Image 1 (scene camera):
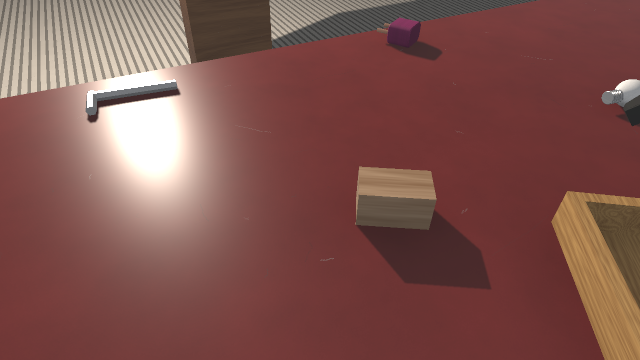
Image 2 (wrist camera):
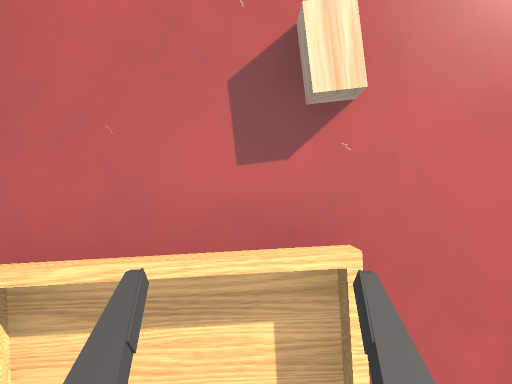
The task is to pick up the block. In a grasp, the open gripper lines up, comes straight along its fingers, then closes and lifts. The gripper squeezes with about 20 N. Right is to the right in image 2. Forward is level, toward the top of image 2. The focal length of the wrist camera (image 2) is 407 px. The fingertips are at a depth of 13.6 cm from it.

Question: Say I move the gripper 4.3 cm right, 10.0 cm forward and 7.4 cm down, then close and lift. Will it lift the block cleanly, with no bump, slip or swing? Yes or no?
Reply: Yes
